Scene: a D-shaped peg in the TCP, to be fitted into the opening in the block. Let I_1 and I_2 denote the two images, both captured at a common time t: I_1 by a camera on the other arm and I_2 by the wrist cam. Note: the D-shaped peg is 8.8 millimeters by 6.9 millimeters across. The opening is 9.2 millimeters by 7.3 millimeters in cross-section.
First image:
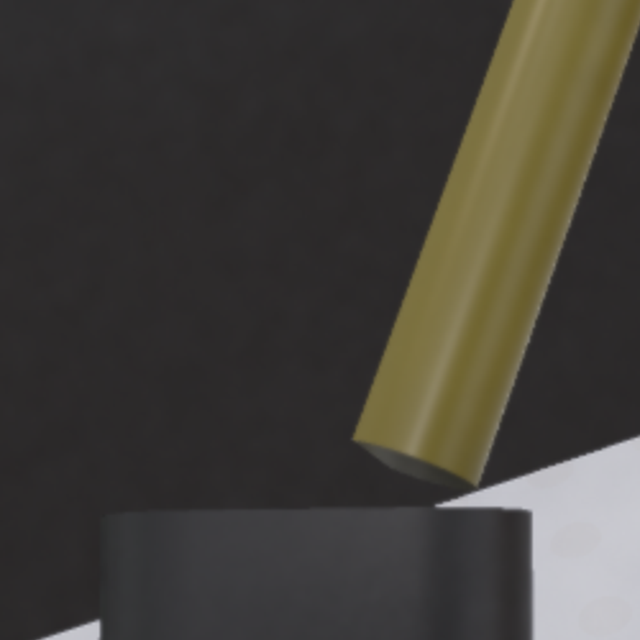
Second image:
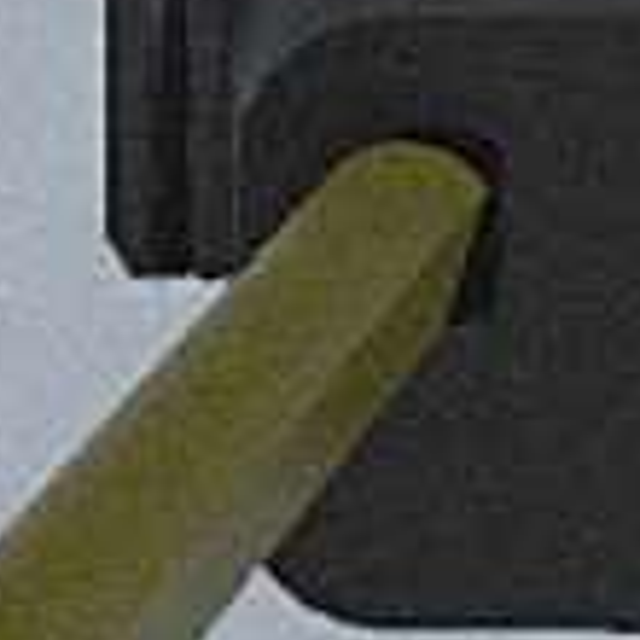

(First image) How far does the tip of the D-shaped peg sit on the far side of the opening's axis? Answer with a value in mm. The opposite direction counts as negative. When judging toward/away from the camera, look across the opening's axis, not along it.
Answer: -0.6

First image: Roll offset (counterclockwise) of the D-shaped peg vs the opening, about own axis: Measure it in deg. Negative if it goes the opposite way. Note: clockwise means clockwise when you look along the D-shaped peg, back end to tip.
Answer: -17

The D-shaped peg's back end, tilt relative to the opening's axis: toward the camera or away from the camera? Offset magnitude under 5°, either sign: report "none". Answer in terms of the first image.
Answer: none

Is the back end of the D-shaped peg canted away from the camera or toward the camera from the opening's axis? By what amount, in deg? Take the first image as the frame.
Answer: Away, 4°

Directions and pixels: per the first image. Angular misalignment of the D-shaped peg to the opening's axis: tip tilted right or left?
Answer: Left

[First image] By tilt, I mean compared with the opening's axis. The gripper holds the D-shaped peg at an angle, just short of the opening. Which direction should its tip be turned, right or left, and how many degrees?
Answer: Right, 20 degrees

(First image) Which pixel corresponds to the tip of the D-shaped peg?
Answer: [408, 465]

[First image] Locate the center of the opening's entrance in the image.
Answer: [389, 515]

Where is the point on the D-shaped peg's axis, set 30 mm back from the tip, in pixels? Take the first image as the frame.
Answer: [564, 32]

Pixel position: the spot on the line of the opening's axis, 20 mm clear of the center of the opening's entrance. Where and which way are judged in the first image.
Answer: [386, 197]

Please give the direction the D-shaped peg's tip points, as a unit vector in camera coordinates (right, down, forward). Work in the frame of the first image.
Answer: [-0.33, 0.93, -0.19]

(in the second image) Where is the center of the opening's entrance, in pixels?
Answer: [435, 229]

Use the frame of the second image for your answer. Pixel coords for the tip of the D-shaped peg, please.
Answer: [410, 239]

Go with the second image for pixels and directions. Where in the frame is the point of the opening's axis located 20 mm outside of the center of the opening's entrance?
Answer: [466, 370]

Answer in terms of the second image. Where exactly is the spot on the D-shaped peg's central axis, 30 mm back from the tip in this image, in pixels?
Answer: [177, 518]

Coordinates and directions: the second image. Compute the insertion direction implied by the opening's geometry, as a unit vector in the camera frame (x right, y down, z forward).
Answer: [0.05, -0.18, 0.98]

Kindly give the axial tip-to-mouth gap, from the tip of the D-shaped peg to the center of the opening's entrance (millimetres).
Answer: 3.0 mm

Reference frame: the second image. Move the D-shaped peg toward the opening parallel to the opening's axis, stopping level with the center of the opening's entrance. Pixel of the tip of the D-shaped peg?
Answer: [406, 219]

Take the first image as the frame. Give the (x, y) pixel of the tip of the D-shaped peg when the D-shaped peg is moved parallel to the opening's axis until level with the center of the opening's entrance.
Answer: [409, 514]
